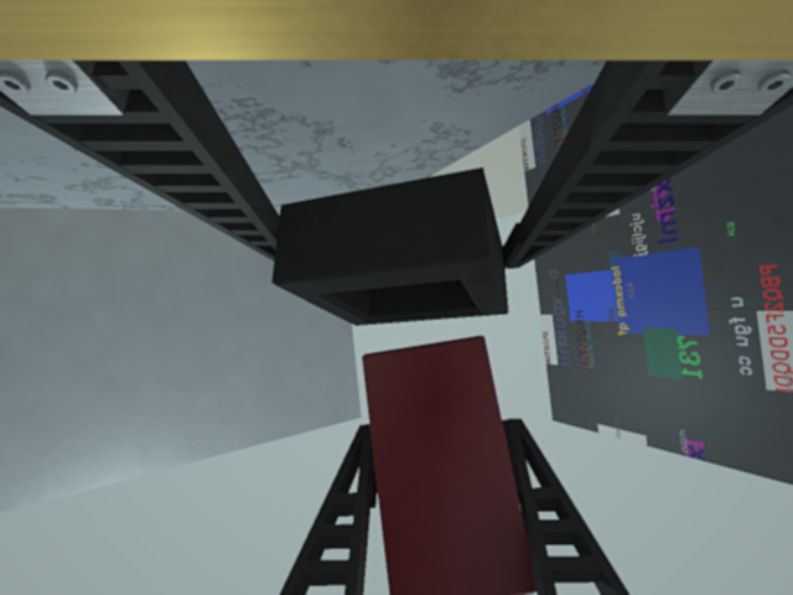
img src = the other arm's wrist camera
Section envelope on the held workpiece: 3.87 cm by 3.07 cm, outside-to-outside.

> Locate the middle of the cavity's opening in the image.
(406,304)

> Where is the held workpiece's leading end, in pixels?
(423,350)

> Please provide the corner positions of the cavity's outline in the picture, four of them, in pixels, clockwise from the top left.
(324,295), (458,281), (477,312), (369,321)

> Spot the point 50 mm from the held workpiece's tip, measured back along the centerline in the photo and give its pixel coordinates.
(449,509)

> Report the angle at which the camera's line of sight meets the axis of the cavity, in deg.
74 degrees

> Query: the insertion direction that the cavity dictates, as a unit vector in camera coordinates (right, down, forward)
[0.00, -0.95, 0.32]

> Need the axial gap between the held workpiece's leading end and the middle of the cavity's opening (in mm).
17.0 mm

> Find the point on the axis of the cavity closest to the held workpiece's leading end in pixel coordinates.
(406,351)

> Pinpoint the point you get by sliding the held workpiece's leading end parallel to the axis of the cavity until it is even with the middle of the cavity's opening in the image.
(423,303)

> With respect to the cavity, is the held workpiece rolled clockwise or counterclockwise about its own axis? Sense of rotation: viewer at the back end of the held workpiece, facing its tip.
Clockwise

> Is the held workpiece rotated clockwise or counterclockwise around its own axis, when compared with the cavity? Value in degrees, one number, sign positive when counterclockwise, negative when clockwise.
-14

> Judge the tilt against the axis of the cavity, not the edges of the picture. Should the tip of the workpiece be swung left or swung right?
It should be swung right.

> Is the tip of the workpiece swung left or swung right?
It's swung left.

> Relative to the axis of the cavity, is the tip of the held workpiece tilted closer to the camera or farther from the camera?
Closer

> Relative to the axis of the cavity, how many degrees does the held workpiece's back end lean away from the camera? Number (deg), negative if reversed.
2

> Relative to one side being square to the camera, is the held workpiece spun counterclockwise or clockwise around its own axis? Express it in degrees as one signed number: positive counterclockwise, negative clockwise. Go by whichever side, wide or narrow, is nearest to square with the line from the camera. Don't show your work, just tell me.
0

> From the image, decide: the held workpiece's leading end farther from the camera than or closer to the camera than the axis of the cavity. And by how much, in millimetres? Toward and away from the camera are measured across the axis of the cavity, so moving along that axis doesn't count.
Closer, 2.1 mm

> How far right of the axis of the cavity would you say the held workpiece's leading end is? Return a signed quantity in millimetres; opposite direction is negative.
6.1

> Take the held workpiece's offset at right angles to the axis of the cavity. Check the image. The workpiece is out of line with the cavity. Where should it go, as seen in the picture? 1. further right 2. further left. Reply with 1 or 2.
2

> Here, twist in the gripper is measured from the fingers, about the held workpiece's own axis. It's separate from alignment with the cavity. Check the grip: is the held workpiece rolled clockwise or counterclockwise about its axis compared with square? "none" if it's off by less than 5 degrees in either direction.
none
